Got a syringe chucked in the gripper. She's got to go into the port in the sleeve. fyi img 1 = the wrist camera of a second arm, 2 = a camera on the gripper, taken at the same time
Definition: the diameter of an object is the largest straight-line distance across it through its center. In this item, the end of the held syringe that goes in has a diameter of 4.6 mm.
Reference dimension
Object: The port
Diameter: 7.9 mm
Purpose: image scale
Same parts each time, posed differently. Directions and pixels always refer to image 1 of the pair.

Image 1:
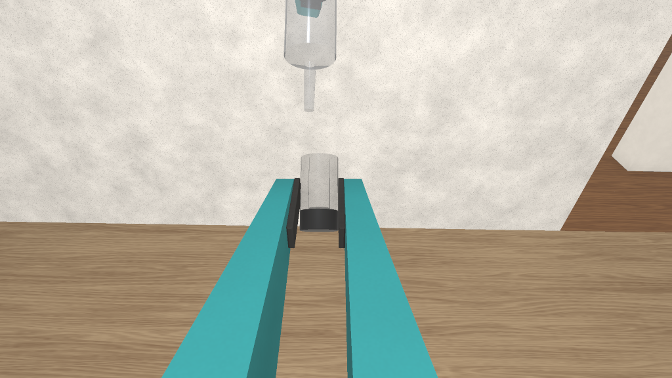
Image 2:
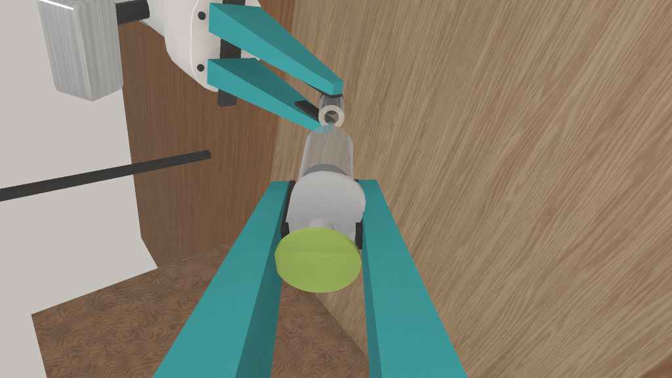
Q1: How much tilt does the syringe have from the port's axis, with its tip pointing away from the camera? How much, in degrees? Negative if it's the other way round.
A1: 2
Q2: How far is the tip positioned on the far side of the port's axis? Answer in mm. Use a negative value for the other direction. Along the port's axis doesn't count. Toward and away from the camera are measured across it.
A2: -0.5
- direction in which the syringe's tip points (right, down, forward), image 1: [-0.01, 0.99, -0.16]

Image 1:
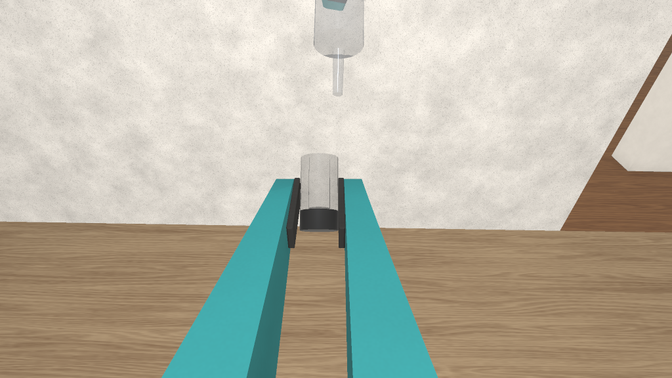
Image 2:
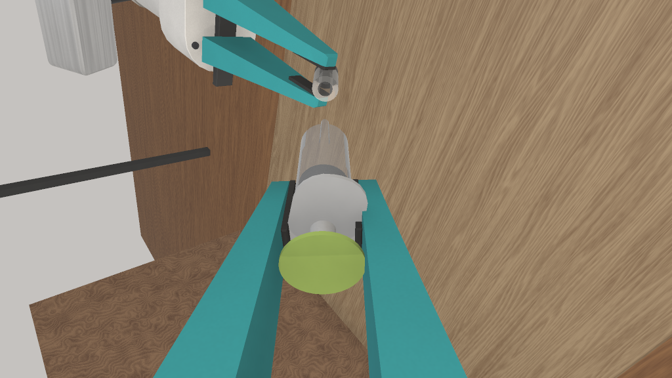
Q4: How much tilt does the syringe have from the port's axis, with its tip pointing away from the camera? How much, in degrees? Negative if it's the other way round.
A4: -1
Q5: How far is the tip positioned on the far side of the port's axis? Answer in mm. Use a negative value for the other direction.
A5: 1.8
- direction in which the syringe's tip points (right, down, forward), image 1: [-0.02, 0.98, -0.21]

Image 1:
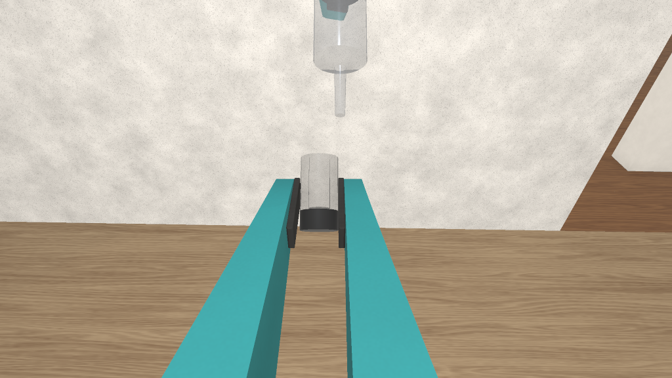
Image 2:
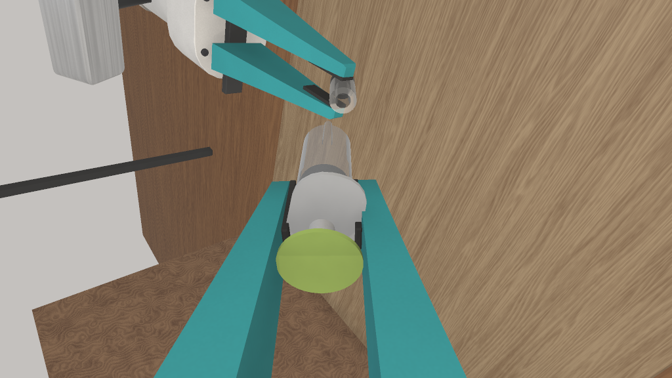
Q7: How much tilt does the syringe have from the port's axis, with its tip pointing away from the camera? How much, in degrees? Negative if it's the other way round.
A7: 0
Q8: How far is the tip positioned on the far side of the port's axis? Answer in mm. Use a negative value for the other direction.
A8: -5.7
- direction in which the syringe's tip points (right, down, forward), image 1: [0.00, 0.98, -0.18]

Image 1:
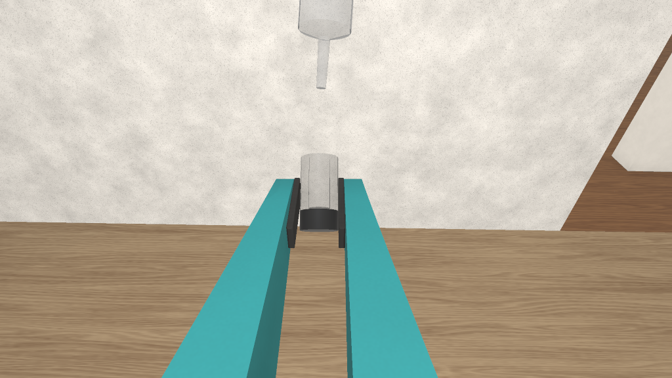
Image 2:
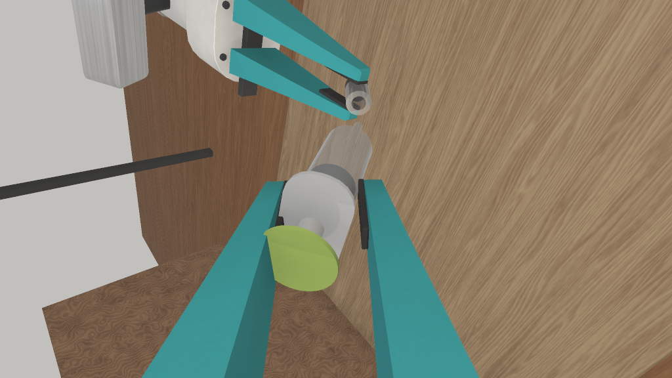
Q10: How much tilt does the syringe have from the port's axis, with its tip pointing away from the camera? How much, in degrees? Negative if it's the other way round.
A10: 14
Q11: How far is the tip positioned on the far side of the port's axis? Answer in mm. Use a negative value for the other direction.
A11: -1.4
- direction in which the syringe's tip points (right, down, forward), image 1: [-0.06, 1.00, 0.05]

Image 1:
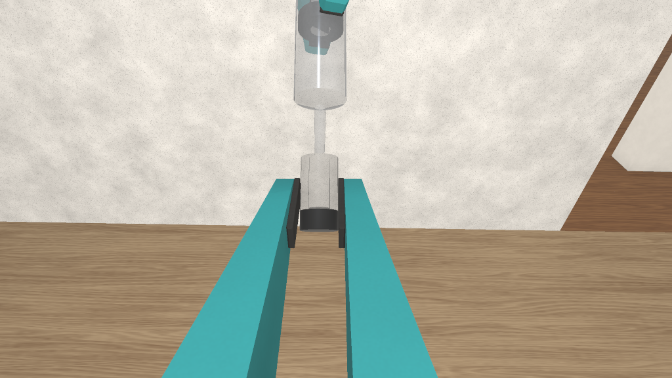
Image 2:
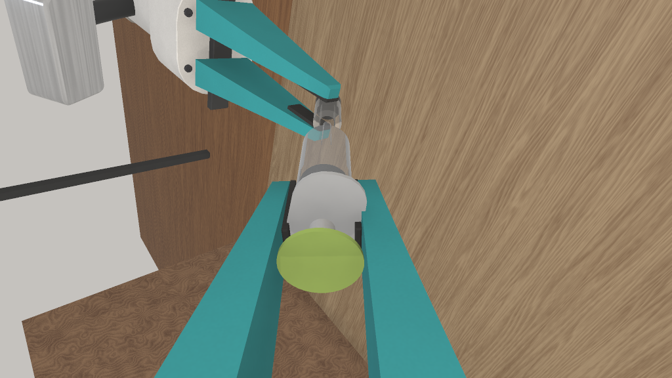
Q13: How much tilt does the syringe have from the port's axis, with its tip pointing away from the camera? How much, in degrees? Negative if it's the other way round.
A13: 0
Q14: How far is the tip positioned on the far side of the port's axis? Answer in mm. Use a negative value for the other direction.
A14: 0.0
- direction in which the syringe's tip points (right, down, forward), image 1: [0.00, 0.98, -0.19]

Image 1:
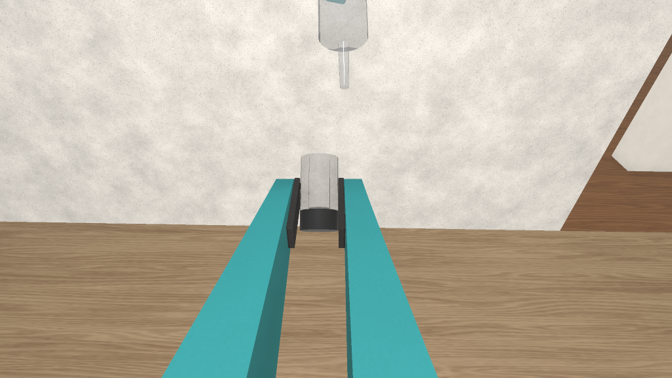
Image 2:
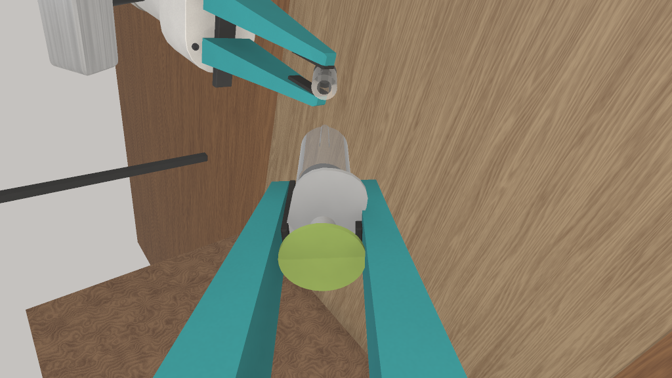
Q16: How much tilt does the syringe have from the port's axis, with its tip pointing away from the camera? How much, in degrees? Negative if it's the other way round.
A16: 0
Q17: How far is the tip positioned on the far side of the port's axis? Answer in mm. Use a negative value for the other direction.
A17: 2.8
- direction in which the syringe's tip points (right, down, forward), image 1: [0.02, 0.98, -0.19]
